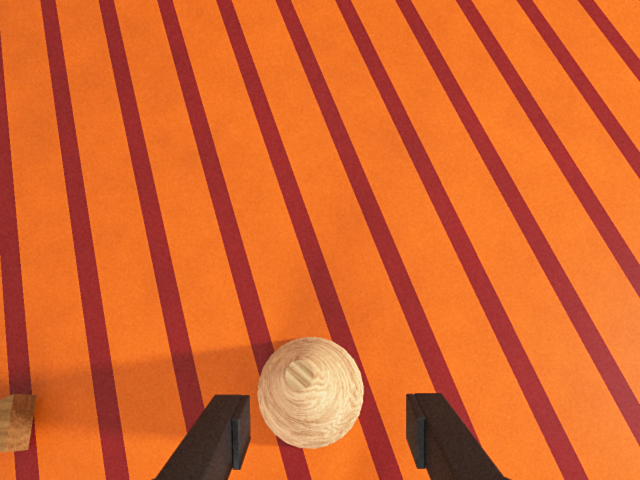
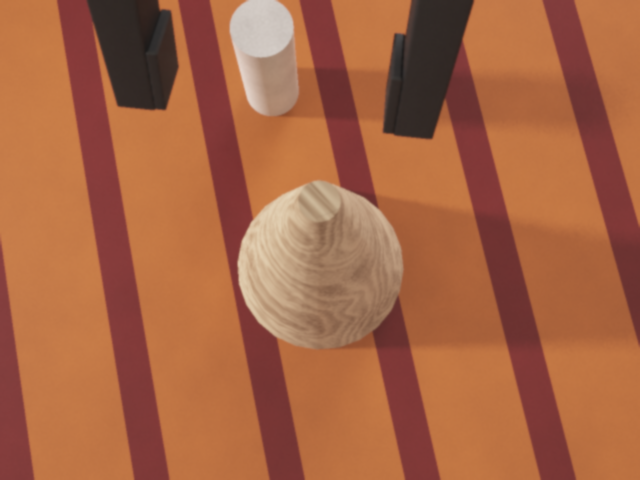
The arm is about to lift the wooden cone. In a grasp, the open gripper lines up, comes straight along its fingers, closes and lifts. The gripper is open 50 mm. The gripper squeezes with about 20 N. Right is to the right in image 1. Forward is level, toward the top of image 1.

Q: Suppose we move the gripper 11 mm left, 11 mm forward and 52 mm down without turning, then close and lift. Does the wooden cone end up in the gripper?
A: Yes

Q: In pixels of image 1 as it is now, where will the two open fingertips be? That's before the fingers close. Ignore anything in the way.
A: [245, 389] and [358, 388]

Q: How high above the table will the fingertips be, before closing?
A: 102 mm

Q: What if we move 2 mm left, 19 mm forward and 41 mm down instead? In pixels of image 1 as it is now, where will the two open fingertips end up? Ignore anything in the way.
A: [263, 367] and [381, 366]

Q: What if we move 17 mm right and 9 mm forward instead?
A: [302, 387] and [454, 386]

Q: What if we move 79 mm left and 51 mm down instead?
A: [86, 416] and [201, 415]

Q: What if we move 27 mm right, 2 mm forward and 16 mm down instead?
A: [333, 410] and [473, 409]

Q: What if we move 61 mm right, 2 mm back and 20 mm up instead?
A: [456, 425] and [639, 424]

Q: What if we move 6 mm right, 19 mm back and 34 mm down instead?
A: [277, 471] and [409, 471]

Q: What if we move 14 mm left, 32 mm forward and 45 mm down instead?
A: [240, 338] and [353, 337]
